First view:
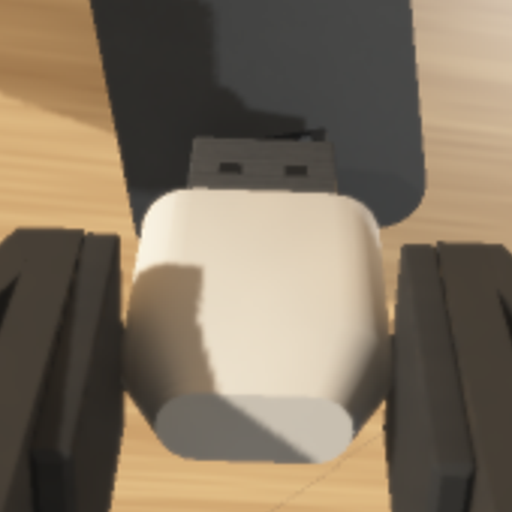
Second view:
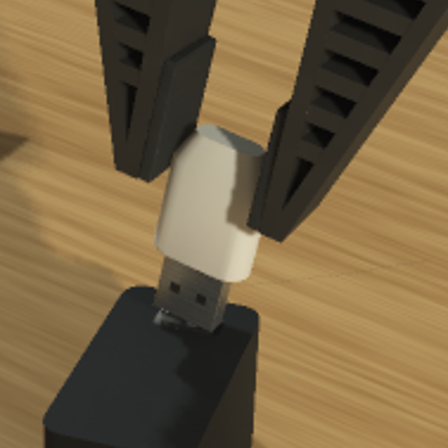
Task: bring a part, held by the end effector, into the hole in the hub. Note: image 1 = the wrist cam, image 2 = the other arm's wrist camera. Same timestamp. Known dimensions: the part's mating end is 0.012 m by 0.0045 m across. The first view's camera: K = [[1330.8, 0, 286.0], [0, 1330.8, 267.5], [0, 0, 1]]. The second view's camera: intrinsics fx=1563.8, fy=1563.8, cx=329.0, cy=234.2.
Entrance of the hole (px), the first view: (261, 165)
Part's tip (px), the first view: (263, 162)
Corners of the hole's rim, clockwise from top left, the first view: (186, 151), (327, 126), (333, 178), (195, 202)
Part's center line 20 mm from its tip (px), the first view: (259, 288)
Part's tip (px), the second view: (187, 314)
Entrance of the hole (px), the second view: (189, 321)
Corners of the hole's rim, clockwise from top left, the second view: (161, 307), (226, 321), (218, 336), (152, 322)
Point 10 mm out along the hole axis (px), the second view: (190, 276)
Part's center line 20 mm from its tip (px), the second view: (210, 221)
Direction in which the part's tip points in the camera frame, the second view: [-0.25, 0.83, 0.49]
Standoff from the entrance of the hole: 2.6 mm
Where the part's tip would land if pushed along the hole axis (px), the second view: (186, 326)
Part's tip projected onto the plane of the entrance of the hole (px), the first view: (259, 151)
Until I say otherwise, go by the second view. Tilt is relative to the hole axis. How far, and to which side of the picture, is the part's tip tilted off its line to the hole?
10.4° to the left
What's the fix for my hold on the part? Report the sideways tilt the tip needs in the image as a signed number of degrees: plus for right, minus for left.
10.4°
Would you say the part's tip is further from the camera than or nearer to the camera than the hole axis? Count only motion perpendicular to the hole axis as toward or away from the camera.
Nearer
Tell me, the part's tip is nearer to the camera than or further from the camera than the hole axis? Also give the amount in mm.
1.3 mm nearer
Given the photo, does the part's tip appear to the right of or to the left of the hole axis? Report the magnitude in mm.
0.4 mm left
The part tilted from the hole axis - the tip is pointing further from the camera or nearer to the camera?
Nearer
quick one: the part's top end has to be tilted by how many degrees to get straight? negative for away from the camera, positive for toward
+1.7°
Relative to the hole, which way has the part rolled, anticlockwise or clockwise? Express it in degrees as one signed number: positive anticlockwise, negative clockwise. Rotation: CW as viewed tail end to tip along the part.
-9.1
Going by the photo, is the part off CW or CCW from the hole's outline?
It's off 9.1° CW.
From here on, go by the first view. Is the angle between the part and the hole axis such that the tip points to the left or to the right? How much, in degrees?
10.2° right
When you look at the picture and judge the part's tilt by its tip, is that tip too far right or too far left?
The tip is too far right.
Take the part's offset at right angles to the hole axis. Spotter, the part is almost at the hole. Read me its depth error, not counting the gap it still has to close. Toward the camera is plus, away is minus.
+1.3 mm
